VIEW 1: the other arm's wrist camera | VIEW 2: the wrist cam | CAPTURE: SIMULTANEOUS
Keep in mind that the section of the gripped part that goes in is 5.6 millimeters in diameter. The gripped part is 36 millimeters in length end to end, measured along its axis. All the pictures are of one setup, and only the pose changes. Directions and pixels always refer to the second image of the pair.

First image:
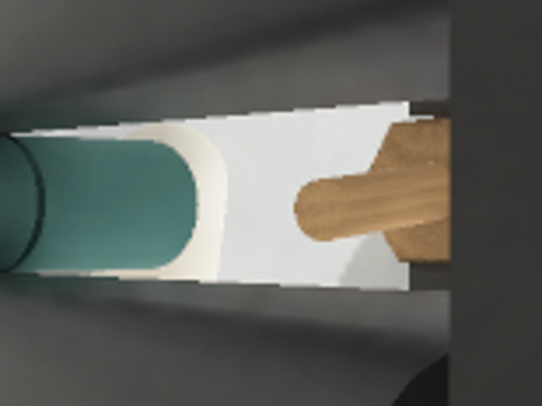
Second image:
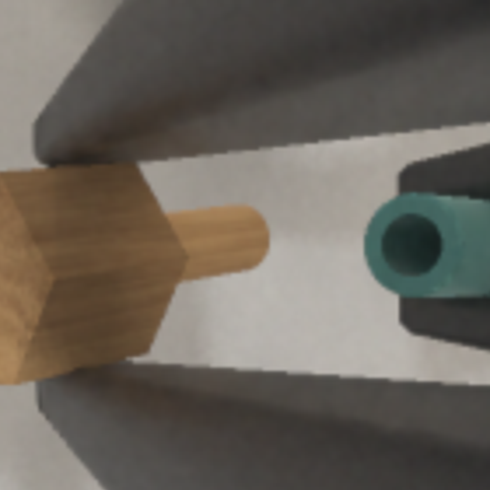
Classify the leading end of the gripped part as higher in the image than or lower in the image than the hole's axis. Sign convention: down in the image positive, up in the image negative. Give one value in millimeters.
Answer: 0

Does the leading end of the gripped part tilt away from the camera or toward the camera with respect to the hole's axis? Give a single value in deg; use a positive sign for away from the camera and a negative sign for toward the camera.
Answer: -3.6

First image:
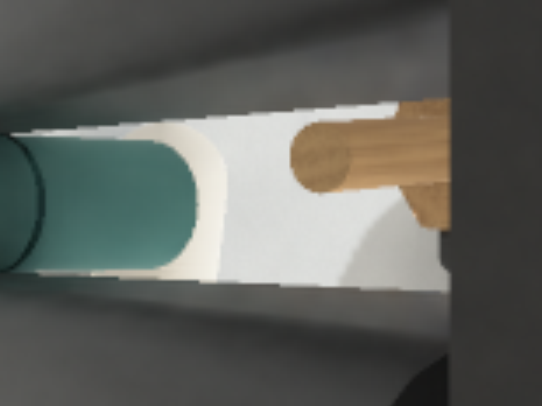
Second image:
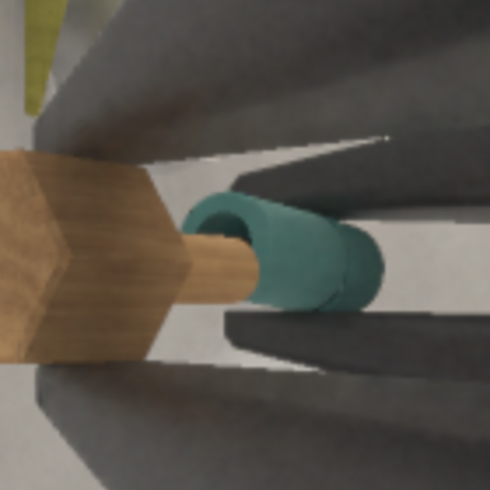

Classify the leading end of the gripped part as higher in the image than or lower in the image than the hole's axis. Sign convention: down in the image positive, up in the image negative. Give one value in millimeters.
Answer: 2

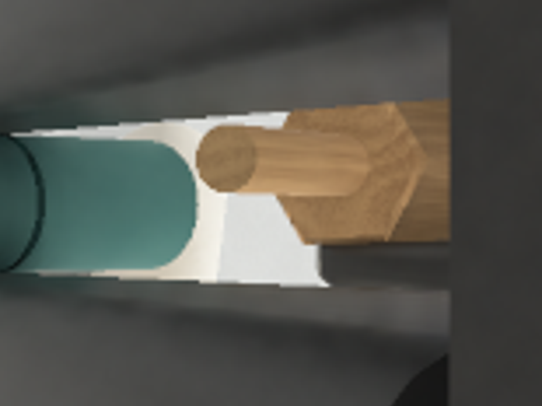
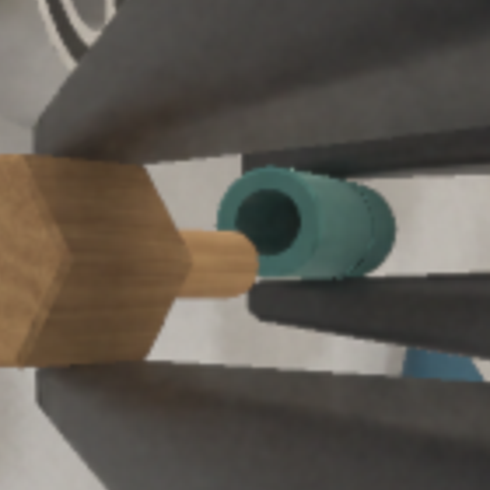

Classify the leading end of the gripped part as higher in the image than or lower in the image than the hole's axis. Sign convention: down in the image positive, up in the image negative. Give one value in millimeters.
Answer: 4

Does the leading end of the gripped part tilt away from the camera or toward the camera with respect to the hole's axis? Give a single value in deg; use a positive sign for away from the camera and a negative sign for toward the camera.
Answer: -8.3

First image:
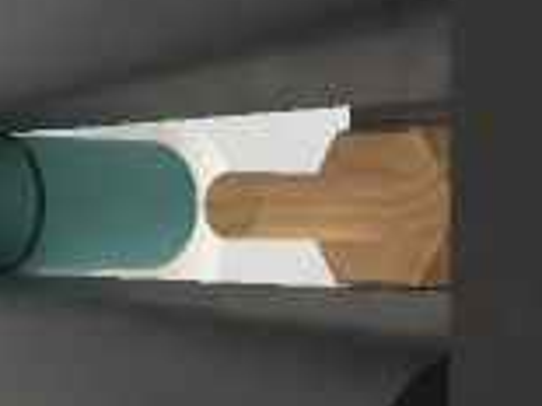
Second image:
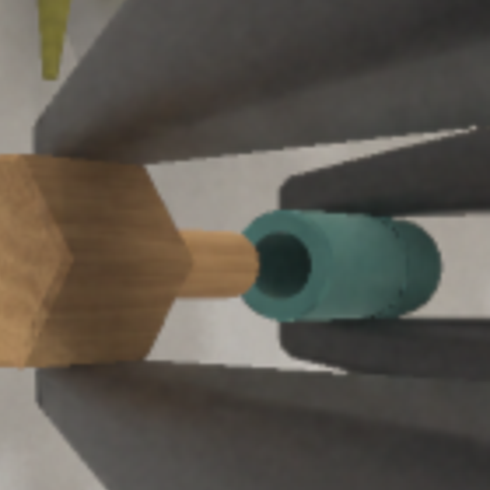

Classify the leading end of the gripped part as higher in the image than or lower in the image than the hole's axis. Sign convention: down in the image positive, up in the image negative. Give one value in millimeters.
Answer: 0

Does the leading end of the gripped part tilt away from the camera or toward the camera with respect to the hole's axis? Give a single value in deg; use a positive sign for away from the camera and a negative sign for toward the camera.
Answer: 0.0

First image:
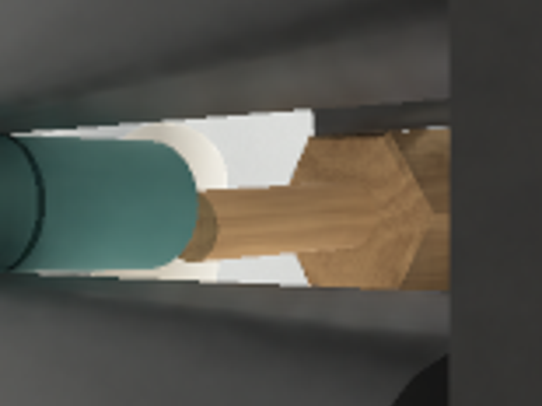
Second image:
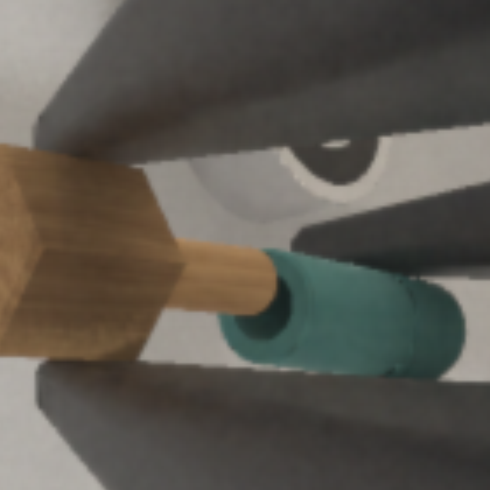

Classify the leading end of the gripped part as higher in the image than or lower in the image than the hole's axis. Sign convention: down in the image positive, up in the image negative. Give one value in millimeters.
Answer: -2

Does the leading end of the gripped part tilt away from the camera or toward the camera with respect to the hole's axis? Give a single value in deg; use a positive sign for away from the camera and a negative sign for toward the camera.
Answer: 2.6
